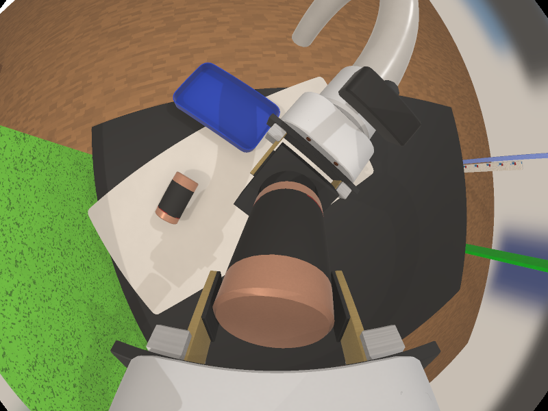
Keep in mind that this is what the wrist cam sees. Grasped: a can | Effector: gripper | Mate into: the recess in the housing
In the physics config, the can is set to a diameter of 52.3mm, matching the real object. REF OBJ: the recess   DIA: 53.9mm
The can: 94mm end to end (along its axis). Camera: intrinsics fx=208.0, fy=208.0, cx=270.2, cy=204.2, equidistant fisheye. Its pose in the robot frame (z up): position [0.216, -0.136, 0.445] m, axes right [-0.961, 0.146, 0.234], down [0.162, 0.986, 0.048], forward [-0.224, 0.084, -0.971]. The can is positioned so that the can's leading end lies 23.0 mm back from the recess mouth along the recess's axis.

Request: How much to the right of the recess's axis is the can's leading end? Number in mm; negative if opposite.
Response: 0.0
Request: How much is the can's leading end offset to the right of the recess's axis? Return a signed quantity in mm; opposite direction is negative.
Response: 0.0
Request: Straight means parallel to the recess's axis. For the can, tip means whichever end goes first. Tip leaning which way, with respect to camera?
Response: Toward the camera.
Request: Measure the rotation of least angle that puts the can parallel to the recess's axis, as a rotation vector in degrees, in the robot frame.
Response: [7, -4, -1]
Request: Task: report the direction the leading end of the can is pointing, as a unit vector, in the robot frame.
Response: [-0.40, -0.39, -0.83]
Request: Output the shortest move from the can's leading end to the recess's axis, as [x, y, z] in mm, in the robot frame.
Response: [0.0, 0.1, 0.0]
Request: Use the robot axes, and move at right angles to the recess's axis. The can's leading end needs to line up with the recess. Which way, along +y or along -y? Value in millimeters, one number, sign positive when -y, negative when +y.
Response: -0.1
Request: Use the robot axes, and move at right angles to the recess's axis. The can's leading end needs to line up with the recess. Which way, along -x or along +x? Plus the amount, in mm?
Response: 0.0 mm
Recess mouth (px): [288, 201]
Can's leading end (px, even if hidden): [287, 212]
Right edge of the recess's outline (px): [318, 201]
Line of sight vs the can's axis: 32°
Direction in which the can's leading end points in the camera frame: [0.14, -0.49, 0.86]
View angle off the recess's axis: 21°
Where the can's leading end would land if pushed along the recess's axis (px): [288, 201]
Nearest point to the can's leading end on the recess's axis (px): [287, 212]
